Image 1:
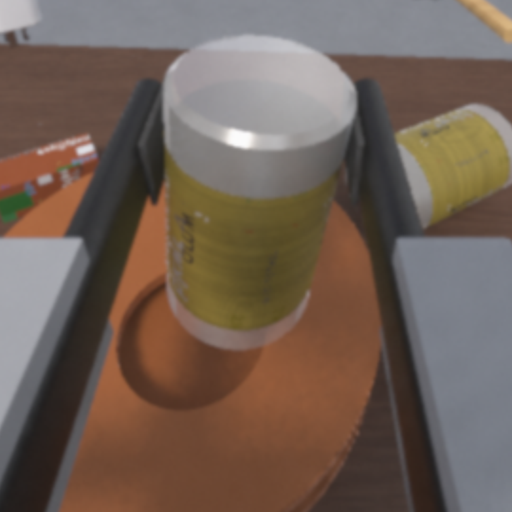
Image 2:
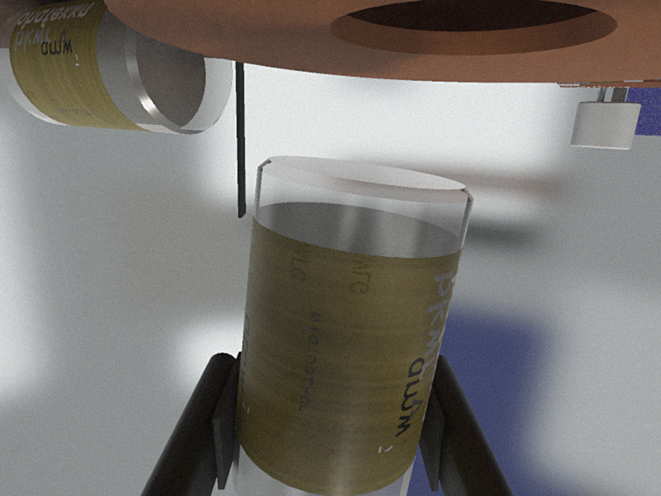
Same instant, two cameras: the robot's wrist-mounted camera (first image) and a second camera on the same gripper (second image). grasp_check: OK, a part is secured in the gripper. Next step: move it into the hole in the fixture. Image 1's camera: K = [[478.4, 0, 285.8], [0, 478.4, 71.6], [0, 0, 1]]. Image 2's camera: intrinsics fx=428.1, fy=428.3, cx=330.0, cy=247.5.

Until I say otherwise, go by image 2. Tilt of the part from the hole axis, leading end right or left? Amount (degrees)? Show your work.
Leading end at (366, 170)
50 mm back along its center line: (333, 379)
If it were straight, that would be at (352, 380)
The difference has a component of 18.0 px left
At about 4.15 px/mm, that's 18.0 / 4.15 = 4.3 mm
Its back end leans asin(4.3 / 50) = 5° that way, so its leading end points right
Answer: Right, 5°

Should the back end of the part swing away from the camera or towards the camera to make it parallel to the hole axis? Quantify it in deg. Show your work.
If it were straight, the part would be seen about 96° from end-on
It's seen about 95° from end-on
Its back end leans 96 - 95 = 1° towards the camera, so its leading end points away from the camera
Answer: Away, 1°

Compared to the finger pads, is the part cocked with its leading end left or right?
Right

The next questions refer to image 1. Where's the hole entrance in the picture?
(193, 327)

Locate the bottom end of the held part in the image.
(239, 280)

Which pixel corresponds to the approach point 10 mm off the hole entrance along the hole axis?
(190, 310)

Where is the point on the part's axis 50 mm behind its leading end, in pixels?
(253, 164)

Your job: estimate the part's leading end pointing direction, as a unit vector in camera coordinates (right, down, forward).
[-0.12, 0.84, 0.53]

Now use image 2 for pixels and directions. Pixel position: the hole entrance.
(460, 34)

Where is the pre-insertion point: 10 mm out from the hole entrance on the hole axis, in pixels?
(454, 90)

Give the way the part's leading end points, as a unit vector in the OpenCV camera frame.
[0.13, -0.95, -0.27]

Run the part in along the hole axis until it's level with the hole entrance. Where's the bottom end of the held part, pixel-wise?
(375, 31)

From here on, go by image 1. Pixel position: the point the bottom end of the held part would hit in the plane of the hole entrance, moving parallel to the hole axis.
(240, 327)

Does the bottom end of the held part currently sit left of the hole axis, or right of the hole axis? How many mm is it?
Right, 16.0 mm
